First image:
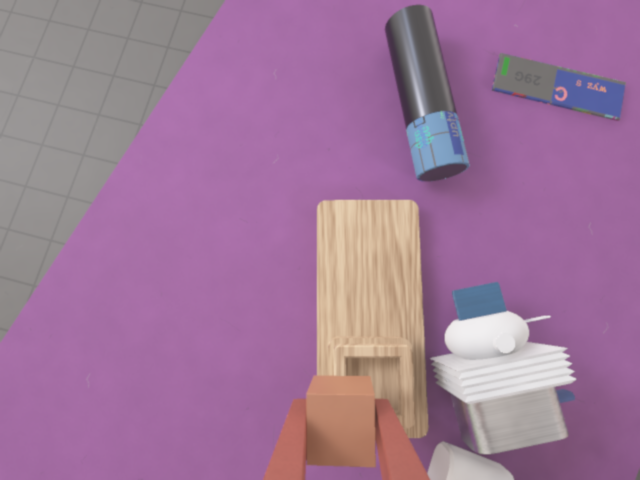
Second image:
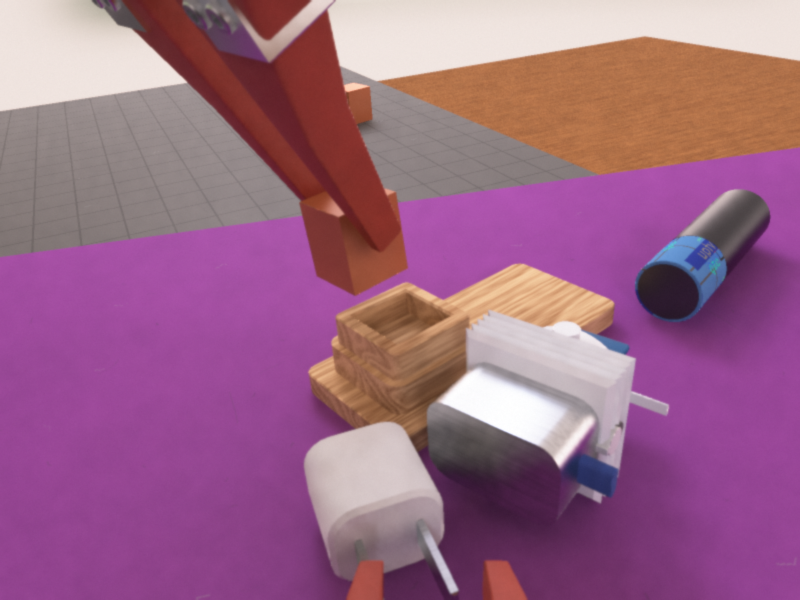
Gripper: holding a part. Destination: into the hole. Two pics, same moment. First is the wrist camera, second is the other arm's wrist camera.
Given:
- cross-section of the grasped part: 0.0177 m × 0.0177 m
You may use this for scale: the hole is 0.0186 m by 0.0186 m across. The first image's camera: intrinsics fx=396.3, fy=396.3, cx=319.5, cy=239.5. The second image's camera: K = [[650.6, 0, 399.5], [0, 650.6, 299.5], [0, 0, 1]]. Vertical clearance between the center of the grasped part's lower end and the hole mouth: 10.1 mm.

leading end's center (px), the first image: (342, 405)
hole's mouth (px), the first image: (373, 386)
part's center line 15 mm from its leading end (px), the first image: (341, 421)
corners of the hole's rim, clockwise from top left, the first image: (345, 357), (400, 357), (402, 415), (346, 415)
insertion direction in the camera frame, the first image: [0.02, 0.18, 0.98]
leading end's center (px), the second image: (361, 272)
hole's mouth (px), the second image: (401, 314)
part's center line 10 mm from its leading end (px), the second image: (355, 238)
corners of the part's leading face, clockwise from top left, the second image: (316, 276), (367, 251), (408, 268), (355, 296)
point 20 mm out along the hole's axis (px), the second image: (396, 247)
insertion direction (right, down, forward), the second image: [0.06, 0.86, 0.51]
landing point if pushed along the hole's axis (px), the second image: (365, 305)
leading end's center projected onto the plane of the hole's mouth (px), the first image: (341, 398)

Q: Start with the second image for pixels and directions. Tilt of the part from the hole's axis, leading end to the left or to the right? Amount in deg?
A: right, 4.7°

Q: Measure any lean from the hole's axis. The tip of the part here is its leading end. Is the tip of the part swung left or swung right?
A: It's swung right.

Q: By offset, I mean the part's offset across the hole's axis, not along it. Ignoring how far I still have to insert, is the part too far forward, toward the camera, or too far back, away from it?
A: It's too far back.

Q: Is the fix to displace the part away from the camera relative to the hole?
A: No

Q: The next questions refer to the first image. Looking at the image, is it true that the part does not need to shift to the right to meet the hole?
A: No

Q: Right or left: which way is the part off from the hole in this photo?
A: It's off to the left.
